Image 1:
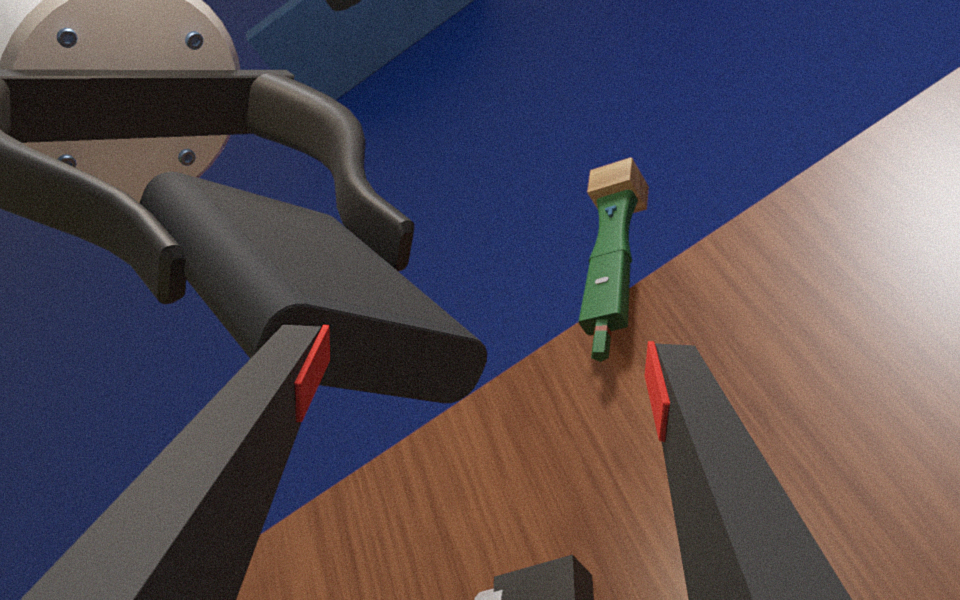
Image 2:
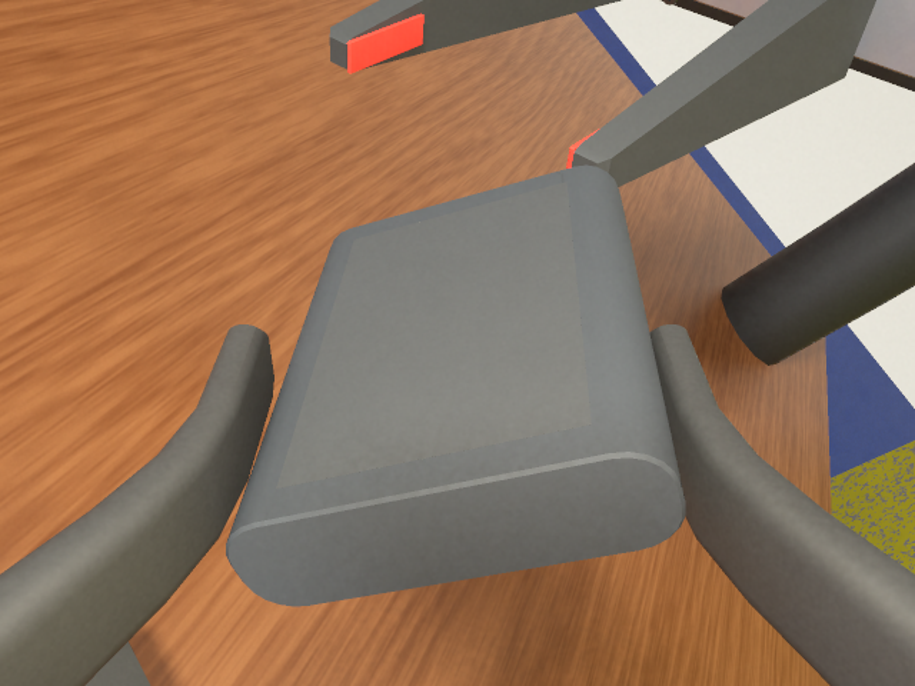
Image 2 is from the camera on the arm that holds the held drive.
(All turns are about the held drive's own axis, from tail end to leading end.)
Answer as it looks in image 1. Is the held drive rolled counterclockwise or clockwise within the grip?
Clockwise
